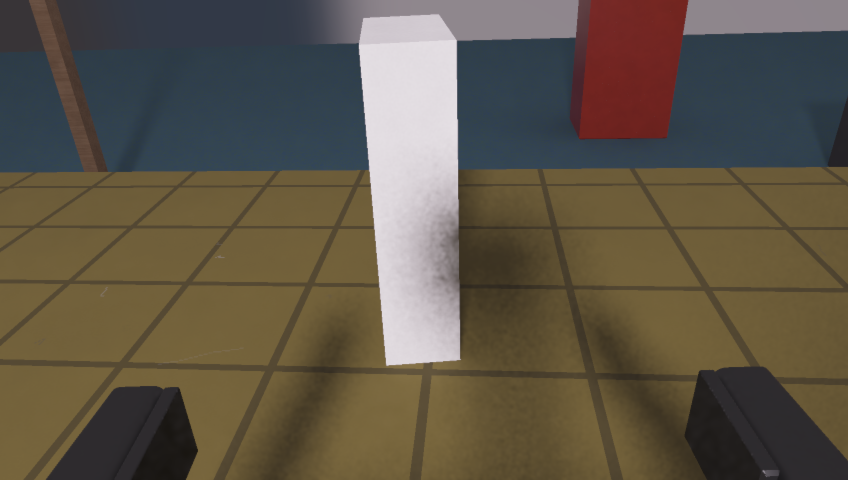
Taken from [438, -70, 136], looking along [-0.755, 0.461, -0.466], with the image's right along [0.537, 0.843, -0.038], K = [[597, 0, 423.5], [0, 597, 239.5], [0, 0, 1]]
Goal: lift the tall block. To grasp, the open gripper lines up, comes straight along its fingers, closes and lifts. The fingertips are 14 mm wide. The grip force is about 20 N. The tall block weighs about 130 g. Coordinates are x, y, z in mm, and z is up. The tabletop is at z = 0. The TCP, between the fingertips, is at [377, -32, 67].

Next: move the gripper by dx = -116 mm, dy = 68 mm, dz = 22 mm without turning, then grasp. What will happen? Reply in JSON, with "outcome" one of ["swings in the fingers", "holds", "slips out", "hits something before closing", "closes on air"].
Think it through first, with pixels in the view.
Open fingertips: [297, 84] and [530, 75]
Their height above the table: 89 mm
Way in: clear.
The fingers overlap it by 42 mm from their tips.
Width at the pads: 26 mm
Once gripped, the pads press on it head-on.
Weight: about 130 g
Center of mass: [412, 191]
The pads can hold that.
Answer: {"outcome": "holds"}

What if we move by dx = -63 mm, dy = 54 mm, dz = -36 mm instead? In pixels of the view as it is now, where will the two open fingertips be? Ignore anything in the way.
[344, 310] and [603, 301]

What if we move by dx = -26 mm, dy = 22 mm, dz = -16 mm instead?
[280, 360] and [639, 348]

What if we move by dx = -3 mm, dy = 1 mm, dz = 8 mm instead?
[183, 367] and [687, 351]

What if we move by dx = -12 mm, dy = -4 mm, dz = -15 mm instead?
[168, 446] and [603, 433]

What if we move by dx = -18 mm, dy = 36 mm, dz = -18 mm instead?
[353, 364] and [709, 352]

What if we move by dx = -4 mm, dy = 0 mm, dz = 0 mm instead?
[184, 405] and [670, 389]
